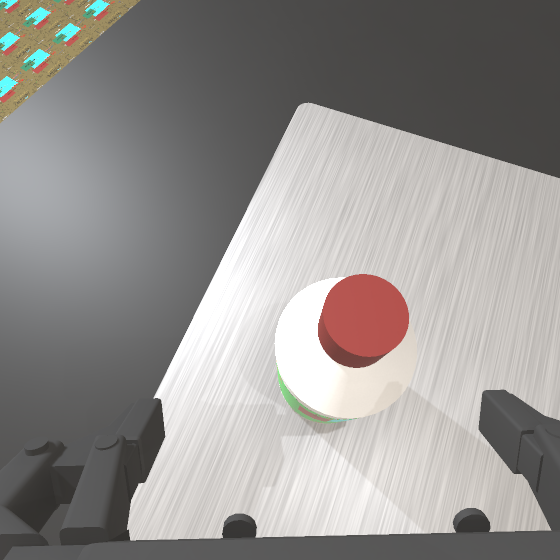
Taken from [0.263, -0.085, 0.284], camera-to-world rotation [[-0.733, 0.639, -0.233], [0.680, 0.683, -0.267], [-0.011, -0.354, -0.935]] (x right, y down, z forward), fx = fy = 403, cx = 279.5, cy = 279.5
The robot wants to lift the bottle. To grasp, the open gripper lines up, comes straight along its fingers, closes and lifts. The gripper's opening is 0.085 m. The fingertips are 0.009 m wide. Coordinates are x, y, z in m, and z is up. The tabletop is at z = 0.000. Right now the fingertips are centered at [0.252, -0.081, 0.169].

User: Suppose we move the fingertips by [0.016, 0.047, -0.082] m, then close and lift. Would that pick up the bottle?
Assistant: No.

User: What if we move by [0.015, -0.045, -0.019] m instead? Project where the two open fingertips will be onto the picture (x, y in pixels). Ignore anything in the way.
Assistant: [63, 349] and [317, 342]

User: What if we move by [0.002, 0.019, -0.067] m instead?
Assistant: [234, 461] and [441, 456]
